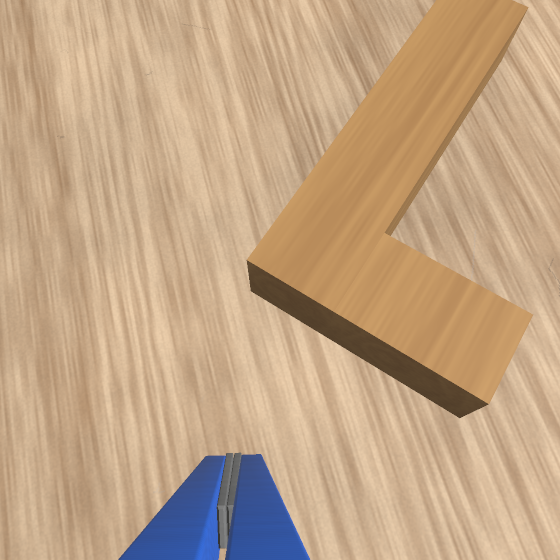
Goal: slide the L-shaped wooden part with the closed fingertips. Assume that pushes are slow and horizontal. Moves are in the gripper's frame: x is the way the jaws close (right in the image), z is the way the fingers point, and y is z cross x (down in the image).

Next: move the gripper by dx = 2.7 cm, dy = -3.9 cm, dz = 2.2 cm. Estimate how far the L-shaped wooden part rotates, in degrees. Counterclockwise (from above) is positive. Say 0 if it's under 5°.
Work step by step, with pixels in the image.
The push goes from [234, 470] to [337, 288].
In the image, it goes mostly up.
The center of mass is at [401, 185]. Projected to the push's height, it's at [403, 179].
The push's line passes through the center of mass.
Pushing up, through the center of mass, slides it with almost no turn.
Answer: 0
